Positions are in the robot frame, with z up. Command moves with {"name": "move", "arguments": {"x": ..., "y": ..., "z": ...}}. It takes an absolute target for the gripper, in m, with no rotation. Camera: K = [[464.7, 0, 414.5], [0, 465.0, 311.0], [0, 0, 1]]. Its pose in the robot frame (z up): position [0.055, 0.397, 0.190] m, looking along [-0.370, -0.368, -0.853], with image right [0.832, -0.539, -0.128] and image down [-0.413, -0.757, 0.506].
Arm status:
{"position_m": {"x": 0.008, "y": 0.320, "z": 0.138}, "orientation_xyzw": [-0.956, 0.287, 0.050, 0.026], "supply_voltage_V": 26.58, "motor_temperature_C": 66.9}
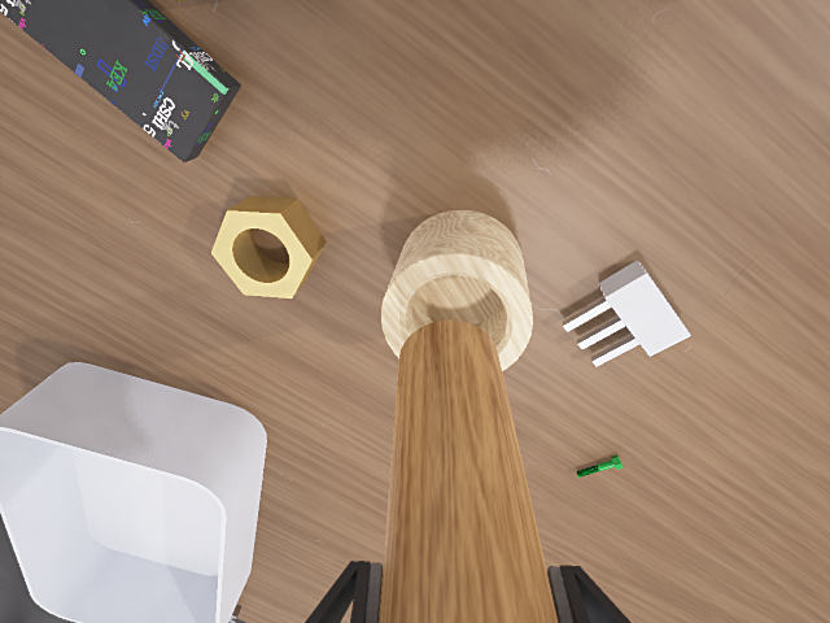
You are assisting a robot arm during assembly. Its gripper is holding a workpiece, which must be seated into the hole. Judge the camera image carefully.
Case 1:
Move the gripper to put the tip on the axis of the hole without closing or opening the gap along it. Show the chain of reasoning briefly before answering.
Now at {"x": 0.008, "y": 0.320, "z": 0.138}
Move by {"x": 0.000, "y": -0.001, "z": 0.000}
x: 0.008 + 0.000 = 0.008
y: 0.320 - 0.001 = 0.319
z: 0.138 + 0.000 = 0.138
Final answer: {"name": "move", "arguments": {"x": 0.008, "y": 0.319, "z": 0.138}}
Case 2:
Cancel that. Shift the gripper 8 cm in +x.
{"name": "move", "arguments": {"x": 0.088, "y": 0.320, "z": 0.138}}
